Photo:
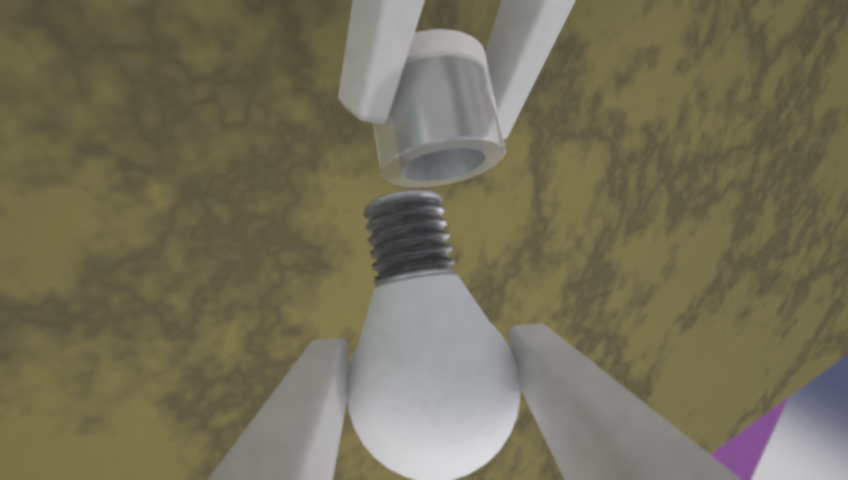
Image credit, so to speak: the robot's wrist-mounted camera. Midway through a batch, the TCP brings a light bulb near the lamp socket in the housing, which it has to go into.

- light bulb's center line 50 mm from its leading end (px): (445, 458)
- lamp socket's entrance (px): (443, 165)

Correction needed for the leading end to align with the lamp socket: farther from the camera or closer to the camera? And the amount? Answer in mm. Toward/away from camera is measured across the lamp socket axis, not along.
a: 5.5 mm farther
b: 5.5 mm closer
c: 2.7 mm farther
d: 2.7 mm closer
c

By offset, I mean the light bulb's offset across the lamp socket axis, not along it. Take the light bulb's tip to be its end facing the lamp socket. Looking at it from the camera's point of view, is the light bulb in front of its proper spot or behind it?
front
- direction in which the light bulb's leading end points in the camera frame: [-0.17, -0.96, 0.21]
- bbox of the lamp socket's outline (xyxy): [401, 148, 485, 181]
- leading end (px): (402, 202)
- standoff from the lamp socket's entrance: 7.2 mm
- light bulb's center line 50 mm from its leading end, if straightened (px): (445, 458)
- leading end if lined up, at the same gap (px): (449, 197)
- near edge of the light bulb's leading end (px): (398, 191)

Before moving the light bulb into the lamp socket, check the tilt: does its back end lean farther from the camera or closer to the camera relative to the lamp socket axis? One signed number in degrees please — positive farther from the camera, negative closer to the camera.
0.0
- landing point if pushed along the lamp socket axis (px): (397, 169)
